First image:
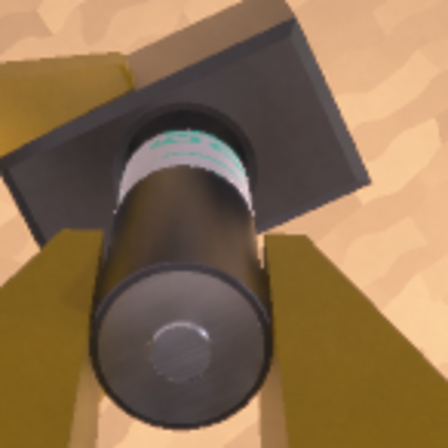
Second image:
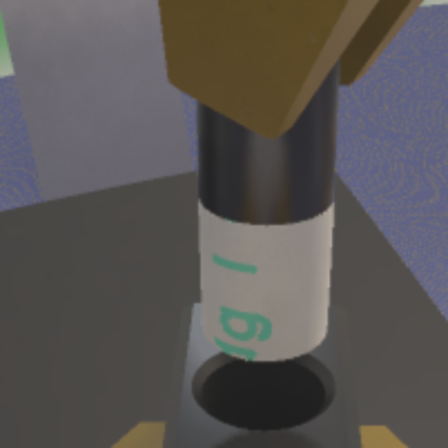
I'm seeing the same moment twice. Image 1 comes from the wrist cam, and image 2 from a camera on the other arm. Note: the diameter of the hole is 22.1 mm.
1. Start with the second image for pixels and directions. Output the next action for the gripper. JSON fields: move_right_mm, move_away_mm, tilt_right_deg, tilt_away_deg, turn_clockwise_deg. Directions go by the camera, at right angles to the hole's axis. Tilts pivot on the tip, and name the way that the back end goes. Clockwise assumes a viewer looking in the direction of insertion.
{"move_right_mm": 0.0, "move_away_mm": 0.0, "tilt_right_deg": 0, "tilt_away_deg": 0, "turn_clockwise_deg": 0}
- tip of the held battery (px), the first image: [184, 191]
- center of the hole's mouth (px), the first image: [185, 173]
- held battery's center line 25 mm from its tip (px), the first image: [183, 234]
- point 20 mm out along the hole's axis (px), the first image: [184, 203]
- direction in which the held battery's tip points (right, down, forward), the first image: [0.05, -0.28, 0.96]
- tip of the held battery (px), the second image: [264, 326]
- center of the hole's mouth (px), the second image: [263, 384]
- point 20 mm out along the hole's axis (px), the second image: [265, 286]
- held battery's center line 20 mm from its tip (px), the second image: [266, 220]
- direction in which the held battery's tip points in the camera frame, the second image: [0.01, 0.79, 0.61]
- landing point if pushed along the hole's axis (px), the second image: [263, 384]
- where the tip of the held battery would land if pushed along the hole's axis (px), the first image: [185, 173]
